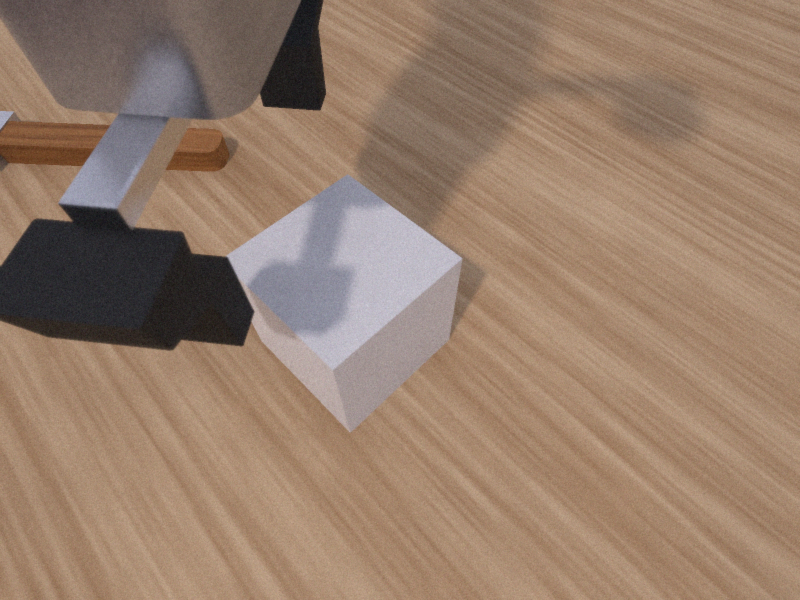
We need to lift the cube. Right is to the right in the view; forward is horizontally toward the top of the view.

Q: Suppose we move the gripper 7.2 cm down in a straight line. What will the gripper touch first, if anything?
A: The cube
